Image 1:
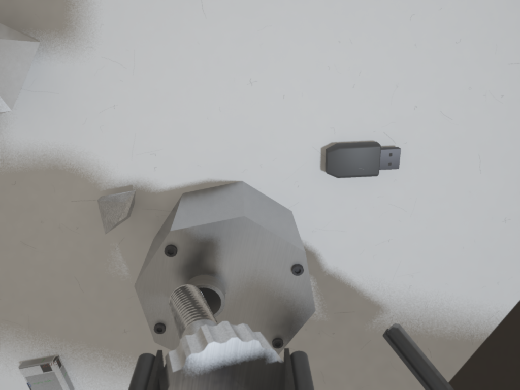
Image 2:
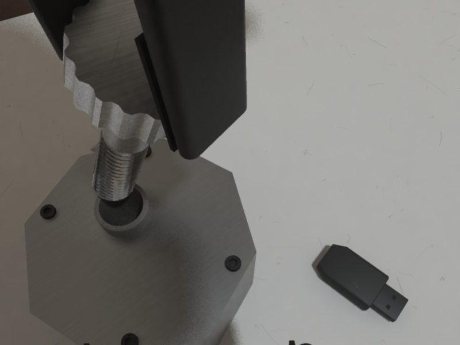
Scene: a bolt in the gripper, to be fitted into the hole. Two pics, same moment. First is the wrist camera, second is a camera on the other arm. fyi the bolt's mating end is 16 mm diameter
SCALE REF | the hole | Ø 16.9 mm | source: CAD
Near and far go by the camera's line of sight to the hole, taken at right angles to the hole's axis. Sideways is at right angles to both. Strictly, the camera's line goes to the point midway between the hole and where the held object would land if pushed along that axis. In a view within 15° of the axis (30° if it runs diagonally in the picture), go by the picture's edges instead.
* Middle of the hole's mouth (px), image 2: [121, 205]
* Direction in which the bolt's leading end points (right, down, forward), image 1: [-0.32, -0.13, 0.94]
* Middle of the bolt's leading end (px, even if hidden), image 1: [185, 299]
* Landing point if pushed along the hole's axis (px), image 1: [186, 296]
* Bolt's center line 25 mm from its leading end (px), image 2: [121, 153]
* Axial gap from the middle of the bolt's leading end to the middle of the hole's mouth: 3 mm
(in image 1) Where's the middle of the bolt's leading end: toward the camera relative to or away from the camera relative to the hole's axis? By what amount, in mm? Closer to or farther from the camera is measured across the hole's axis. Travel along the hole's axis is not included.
2 mm toward
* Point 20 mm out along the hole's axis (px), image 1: [200, 330]
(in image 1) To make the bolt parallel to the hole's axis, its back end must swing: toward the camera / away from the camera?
Away
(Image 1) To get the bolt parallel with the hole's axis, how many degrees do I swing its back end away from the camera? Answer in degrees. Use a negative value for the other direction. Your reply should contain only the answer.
16
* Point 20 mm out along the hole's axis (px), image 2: [107, 181]
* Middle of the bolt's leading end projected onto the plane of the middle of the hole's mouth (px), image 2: [114, 186]
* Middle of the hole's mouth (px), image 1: [203, 302]
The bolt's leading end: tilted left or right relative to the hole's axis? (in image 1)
Left
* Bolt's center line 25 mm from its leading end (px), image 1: [195, 322]
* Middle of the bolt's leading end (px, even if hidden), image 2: [113, 183]
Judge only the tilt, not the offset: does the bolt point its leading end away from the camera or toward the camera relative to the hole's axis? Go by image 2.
Away
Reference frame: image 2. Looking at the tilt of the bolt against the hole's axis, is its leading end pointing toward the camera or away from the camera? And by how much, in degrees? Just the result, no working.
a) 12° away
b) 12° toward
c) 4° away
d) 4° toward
a
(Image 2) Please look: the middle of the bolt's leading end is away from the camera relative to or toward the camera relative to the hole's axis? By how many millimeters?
9 mm away
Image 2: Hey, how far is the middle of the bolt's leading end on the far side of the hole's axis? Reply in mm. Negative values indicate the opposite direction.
9
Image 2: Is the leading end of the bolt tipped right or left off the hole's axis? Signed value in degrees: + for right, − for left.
-17
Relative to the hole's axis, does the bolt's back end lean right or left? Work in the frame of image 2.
Right
